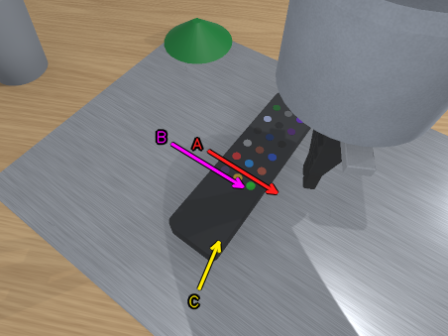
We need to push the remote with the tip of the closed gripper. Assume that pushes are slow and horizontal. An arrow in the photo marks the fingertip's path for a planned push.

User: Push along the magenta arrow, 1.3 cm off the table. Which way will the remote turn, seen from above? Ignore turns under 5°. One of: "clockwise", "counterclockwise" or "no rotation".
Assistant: counterclockwise
